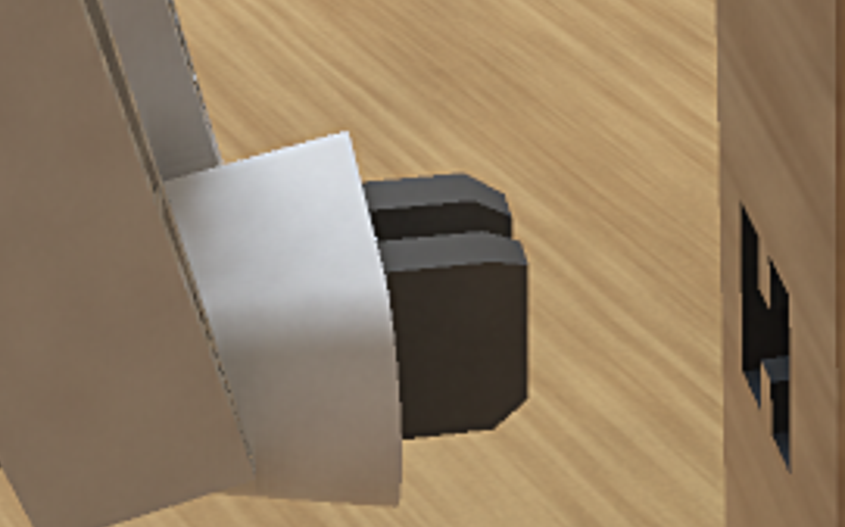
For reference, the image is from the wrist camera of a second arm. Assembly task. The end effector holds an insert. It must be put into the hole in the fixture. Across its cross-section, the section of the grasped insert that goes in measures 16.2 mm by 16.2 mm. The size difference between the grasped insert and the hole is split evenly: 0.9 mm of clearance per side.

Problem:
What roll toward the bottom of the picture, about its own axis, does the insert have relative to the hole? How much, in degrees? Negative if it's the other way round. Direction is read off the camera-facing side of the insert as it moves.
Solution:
0
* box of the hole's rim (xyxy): [740, 208, 790, 464]
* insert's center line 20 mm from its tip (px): (282, 319)
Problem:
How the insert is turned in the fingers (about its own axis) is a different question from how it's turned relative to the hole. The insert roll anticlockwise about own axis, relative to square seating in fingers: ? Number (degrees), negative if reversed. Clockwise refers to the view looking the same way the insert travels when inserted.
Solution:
0
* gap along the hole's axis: 21.3 mm
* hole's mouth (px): (764, 335)
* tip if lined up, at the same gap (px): (525, 370)
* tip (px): (516, 294)
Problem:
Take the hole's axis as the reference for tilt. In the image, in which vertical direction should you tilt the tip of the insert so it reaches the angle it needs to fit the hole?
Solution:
Up
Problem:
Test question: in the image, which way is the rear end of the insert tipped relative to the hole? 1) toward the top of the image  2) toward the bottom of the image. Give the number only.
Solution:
1
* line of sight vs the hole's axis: 78°
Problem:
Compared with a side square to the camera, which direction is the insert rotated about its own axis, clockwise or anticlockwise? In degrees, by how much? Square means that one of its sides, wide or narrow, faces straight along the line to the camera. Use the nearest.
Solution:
clockwise, 30°
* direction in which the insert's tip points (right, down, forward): [0.96, -0.06, 0.28]
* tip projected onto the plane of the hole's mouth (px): (755, 261)
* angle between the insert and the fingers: 75°
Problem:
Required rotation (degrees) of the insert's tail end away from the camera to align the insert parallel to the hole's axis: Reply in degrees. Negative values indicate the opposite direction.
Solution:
1
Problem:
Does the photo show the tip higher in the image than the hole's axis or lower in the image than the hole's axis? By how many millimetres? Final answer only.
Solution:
higher, 6.5 mm
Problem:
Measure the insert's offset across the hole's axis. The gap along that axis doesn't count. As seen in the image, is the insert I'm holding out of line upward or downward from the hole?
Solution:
upward
